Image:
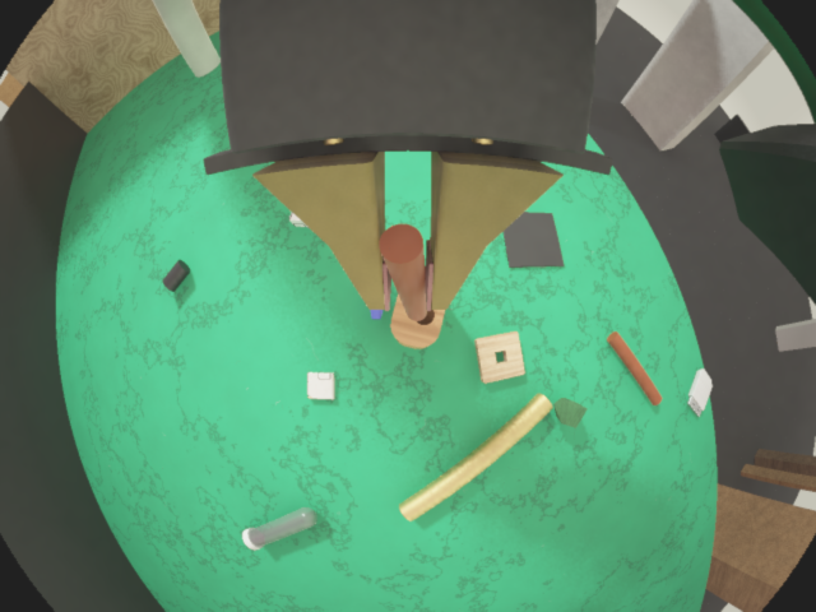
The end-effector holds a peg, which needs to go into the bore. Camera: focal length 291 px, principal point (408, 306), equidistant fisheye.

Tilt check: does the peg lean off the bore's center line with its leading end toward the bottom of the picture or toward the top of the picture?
Down
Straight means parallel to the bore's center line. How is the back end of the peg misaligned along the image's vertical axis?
Tilted up
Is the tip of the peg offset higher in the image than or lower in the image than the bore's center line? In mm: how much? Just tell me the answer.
1.1 mm higher
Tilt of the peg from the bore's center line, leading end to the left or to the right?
Right
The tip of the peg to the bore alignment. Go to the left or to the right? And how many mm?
4.8 mm right
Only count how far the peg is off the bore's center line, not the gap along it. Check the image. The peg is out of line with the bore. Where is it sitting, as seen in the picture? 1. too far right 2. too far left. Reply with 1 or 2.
2
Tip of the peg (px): (416, 310)
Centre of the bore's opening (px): (424, 314)
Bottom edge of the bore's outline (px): (424, 325)
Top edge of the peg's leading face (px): (416, 300)
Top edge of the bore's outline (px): (424, 304)
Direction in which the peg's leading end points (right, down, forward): [0.08, 0.22, 0.97]
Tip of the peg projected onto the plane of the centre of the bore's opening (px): (416, 313)
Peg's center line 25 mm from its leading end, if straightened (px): (418, 302)
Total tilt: 5°
